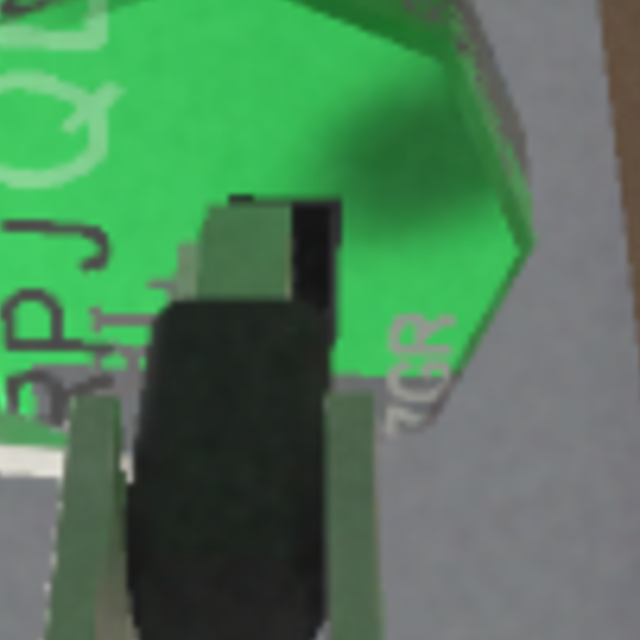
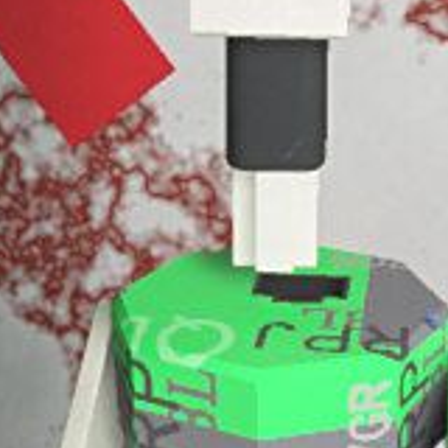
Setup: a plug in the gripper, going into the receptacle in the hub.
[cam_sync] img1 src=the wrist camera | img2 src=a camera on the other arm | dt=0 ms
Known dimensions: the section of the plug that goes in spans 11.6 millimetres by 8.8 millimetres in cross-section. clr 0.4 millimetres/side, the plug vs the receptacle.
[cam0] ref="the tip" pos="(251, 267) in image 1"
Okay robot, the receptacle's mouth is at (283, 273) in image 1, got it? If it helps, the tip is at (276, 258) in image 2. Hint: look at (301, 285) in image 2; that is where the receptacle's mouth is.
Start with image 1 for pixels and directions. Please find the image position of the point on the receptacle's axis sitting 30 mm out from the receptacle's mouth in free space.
(269, 485)

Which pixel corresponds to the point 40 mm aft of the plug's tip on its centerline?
(225, 575)

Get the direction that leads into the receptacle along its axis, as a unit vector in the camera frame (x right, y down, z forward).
[0.00, -0.46, 0.89]

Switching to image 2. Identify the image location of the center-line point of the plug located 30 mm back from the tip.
(277, 54)

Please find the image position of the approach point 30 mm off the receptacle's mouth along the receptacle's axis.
(301, 85)

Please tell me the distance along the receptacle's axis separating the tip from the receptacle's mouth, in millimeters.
5.0 mm

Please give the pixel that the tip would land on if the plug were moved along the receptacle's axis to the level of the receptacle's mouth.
(277, 290)

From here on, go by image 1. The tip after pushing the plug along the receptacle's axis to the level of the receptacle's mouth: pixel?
(254, 235)

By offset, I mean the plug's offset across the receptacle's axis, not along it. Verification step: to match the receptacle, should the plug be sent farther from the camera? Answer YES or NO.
YES

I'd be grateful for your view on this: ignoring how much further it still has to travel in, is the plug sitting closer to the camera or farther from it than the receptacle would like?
closer

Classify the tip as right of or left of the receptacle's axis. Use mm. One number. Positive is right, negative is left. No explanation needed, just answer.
-2.5

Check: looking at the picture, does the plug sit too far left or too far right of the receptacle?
Too far left

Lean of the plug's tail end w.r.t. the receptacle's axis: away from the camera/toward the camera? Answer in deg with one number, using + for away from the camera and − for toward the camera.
1

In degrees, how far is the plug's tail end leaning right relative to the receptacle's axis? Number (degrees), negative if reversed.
0
